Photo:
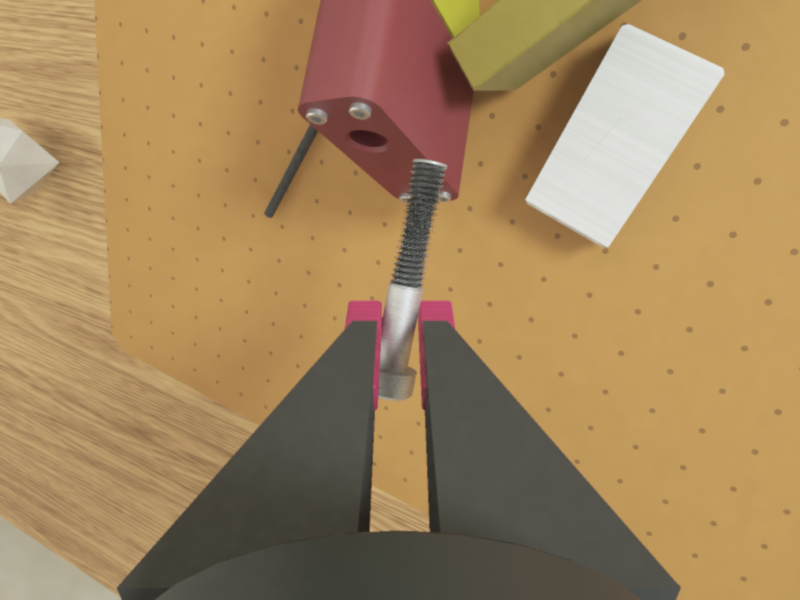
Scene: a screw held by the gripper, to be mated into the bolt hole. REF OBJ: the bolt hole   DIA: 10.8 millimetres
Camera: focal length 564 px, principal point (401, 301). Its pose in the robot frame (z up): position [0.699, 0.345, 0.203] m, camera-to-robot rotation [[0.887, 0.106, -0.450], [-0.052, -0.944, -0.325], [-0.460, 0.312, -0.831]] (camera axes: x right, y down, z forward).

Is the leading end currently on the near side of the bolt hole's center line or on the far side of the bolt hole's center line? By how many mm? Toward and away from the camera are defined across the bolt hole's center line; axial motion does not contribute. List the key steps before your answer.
Leading end at (430, 162), bolt hole at (367, 141)
Gap along the axis ≈ 5.7 mm
Pushed straight in, it lands at (433, 143)
Its miss has a component of 10.3 px to the near side
Scale that way ≈ 1.64 px/mm
Offset = 10.3 / 1.64 = 6.3 mm
So: 6.3 mm to the near side
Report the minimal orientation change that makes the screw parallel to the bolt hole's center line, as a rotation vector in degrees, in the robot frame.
[-15, 5, 9]
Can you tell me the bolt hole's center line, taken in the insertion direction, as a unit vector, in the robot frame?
[-0.05, 0.85, -0.53]
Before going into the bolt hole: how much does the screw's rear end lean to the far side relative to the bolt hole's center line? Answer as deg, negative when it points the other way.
+18
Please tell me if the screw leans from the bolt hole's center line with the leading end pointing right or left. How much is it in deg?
1° right
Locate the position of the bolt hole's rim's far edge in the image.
(367, 150)
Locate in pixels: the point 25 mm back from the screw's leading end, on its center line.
(412, 253)
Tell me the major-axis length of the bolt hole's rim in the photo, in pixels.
38
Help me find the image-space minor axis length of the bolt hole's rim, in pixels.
17
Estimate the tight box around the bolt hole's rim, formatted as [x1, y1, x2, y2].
[348, 132, 386, 150]
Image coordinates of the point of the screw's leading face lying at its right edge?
(447, 166)
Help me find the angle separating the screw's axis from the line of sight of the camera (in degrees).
83
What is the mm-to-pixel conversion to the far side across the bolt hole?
1.6
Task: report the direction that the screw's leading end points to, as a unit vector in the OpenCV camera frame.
[0.19, -0.97, -0.12]
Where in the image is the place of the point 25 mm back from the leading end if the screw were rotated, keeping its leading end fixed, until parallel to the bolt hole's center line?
(416, 250)
